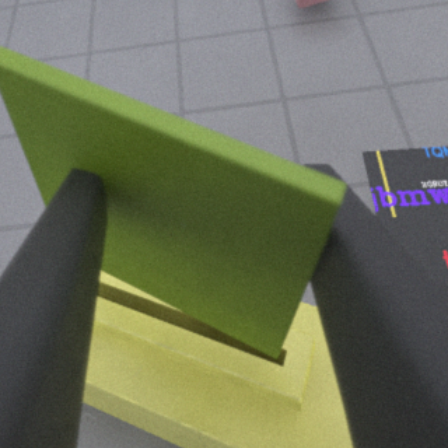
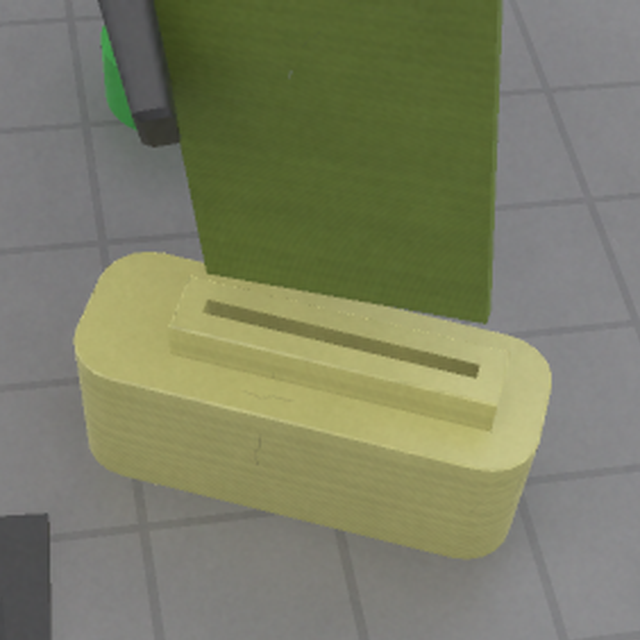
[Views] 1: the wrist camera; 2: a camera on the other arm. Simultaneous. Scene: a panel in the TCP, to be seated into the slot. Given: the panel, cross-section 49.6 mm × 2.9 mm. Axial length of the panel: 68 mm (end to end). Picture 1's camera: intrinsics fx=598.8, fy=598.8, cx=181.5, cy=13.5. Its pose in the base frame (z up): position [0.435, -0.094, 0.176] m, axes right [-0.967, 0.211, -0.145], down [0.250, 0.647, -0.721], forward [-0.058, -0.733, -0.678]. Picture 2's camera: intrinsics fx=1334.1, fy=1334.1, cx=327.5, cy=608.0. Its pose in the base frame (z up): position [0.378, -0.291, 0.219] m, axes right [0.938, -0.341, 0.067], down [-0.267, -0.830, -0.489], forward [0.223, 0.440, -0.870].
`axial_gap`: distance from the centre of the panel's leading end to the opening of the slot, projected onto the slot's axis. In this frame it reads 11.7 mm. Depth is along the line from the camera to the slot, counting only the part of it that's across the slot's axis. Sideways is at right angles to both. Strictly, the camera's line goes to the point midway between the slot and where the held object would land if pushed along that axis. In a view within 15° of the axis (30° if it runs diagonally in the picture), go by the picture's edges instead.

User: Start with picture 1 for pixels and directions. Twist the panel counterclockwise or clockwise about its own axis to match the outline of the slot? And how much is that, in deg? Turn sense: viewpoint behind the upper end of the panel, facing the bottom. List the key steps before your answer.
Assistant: Across its bottom, its midline runs from (66, 245) to (279, 352)
Matched to the slot, that would run from (63, 252) to (282, 343)
So it's rolled about 4° clockwise
Answer: 4 deg counterclockwise

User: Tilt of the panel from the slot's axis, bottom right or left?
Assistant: Left

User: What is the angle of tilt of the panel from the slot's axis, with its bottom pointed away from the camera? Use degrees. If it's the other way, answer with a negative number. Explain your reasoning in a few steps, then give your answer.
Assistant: If it were straight, the panel would be seen about 24° from end-on
It's seen about 18° from end-on
Its upper end leans 24 - 18 = 6° toward the camera, so its bottom points away from the camera
Answer: 6

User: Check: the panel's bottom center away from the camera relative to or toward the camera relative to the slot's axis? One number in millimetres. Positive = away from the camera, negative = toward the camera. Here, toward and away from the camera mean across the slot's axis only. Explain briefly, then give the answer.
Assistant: Picture 1: bottom at (167, 295), slot at (175, 317)
Picture 2: bottom at (345, 293), slot at (340, 338)
Let g be the gap along the axis, d the offset away from picture 1's camera, and s the offset to the right in picture 1
s ≈ 0.1 mm
In picture 1 it looks 4.4 mm out along the axis: 0.37 g + 0.93 d = 4.4
In picture 2 it looks 7.6 mm out along the axis: 0.66 g - 0.61 d - 0.45 s = 7.6
Solving: g = 11.7 mm, d = 0.1 mm
Answer: 0.1

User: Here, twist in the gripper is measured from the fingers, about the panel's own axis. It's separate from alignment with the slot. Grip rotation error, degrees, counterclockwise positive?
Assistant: -26°

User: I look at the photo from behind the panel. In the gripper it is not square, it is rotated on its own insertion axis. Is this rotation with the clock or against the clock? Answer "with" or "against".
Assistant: with
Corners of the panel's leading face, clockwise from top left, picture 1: (70, 239), (282, 344), (277, 359), (63, 251)
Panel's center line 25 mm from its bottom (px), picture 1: (162, 248)
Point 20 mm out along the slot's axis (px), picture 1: (160, 279)
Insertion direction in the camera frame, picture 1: [0.15, 0.72, 0.68]
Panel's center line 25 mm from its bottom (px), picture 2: (335, 174)
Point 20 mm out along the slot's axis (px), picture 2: (349, 257)
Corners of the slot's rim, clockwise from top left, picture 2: (207, 299), (480, 364), (476, 378), (202, 312)
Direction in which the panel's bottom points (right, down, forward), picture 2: [0.08, 0.53, 0.84]
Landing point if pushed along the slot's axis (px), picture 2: (340, 339)
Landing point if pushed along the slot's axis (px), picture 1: (175, 316)

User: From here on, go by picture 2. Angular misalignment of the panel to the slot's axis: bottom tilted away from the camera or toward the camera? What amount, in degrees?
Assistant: 2 deg toward
